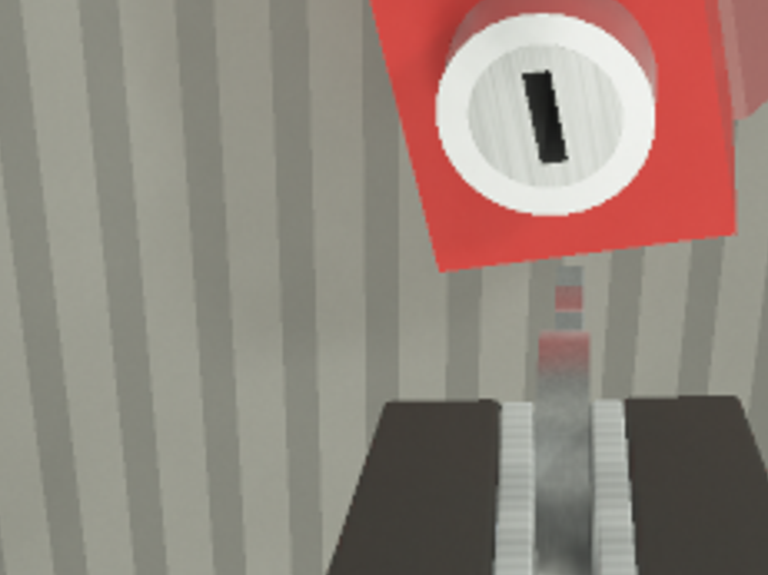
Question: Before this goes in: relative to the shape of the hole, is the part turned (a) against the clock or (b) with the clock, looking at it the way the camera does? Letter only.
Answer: b
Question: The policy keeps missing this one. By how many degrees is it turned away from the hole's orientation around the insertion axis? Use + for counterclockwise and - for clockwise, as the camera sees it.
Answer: -9°
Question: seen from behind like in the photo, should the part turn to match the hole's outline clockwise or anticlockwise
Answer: anticlockwise
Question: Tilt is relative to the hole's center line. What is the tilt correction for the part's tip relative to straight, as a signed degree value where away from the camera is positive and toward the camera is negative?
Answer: -8°
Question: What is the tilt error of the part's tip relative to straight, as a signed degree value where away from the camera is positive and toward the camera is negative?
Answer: +8°
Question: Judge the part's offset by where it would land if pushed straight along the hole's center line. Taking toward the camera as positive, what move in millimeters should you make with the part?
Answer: -1.1 mm
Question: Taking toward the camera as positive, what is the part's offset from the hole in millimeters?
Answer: 1.1 mm
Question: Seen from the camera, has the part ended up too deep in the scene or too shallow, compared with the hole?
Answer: Too shallow
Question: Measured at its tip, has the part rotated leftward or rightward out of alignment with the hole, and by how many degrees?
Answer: Leftward, 2°
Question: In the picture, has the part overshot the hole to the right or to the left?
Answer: It has overshot to the right.
